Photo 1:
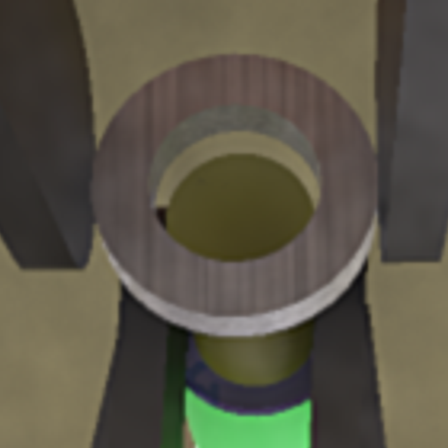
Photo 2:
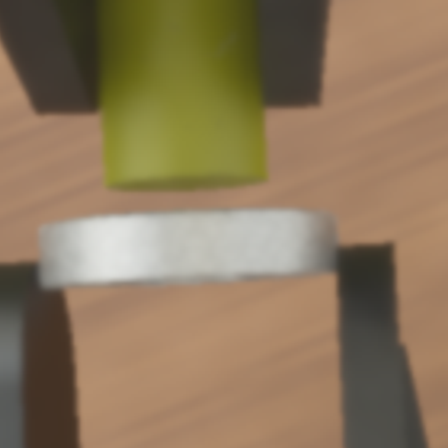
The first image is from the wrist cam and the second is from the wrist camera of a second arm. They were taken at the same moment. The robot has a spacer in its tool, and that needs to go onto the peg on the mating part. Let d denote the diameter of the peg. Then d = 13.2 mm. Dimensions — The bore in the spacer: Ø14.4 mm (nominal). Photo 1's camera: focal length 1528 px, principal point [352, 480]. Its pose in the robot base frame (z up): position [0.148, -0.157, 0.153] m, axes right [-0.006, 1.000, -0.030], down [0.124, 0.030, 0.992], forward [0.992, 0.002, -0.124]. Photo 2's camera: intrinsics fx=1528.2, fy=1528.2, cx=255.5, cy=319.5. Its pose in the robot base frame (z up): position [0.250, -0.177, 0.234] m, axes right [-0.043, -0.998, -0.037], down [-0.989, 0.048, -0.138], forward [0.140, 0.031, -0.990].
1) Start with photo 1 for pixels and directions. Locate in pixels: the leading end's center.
[238, 206]
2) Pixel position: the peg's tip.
[240, 221]
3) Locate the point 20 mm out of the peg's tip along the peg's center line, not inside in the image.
[224, 109]
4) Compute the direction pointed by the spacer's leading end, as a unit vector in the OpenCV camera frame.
[-0.01, 0.26, 0.97]
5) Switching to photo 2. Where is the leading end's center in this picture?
[188, 221]
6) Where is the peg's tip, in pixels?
[186, 184]
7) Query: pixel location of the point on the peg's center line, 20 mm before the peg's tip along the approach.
[198, 432]
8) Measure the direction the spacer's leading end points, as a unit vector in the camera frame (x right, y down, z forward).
[-0.05, -1.00, 0.00]
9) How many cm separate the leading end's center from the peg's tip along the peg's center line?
0.30 cm
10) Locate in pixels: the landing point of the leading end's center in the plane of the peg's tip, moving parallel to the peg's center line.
[186, 184]
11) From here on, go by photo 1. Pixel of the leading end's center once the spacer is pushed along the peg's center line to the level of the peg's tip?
[240, 221]
